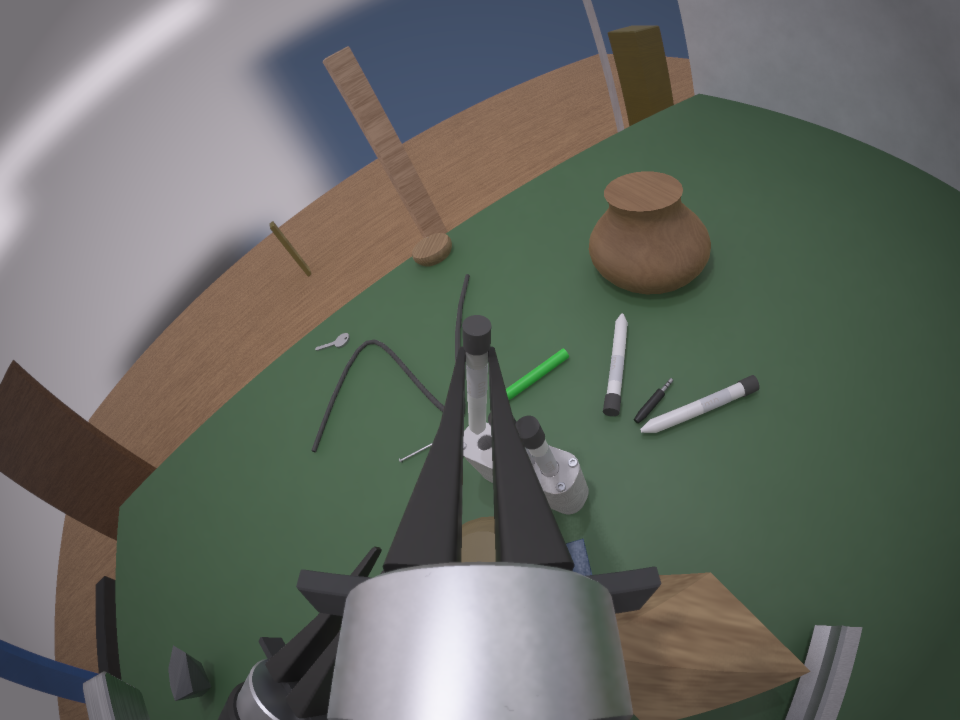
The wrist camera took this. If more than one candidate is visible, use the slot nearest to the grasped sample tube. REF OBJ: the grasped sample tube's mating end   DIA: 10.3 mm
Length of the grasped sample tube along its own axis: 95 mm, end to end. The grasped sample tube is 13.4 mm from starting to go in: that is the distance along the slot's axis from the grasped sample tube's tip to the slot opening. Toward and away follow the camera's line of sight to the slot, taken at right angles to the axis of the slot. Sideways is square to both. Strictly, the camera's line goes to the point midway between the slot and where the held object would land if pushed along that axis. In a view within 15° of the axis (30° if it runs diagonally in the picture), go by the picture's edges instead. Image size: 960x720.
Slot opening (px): [485, 442]
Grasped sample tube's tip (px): [477, 433]
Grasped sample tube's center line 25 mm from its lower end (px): [477, 412]
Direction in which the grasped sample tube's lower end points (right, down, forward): [0.00, 0.63, 0.78]
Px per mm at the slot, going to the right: 1.6
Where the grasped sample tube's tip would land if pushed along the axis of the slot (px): [484, 442]
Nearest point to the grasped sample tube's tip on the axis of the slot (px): [477, 433]
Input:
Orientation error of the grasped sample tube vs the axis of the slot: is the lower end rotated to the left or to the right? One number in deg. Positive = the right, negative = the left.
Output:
-17
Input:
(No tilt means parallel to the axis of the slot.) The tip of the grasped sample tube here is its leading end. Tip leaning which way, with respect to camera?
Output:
Away from the camera.
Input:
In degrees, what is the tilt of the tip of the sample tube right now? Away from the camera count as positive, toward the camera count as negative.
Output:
+12°
